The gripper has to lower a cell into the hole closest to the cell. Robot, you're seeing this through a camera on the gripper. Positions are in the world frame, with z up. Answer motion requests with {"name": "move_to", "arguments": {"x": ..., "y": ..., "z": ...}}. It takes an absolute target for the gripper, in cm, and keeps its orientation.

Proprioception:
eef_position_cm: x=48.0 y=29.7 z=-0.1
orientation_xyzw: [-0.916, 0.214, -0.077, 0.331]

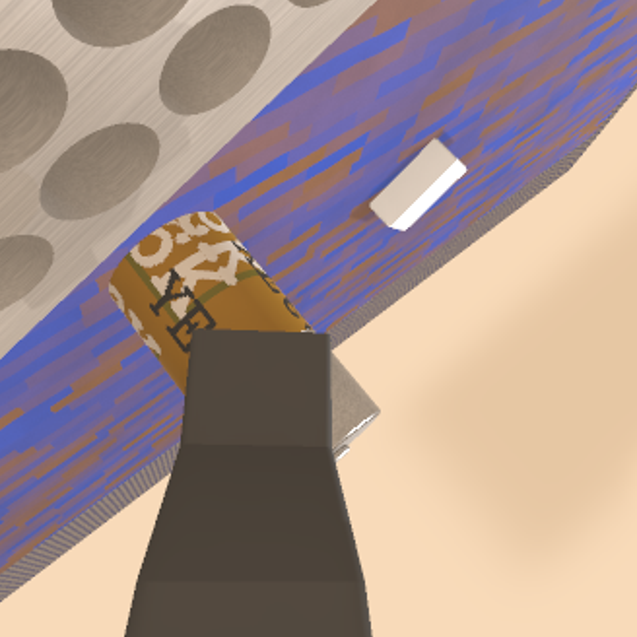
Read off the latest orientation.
[-0.916, 0.214, -0.077, 0.331]
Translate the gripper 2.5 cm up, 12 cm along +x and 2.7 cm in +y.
{"name": "move_to", "arguments": {"x": 60.0, "y": 32.4, "z": 2.4}}
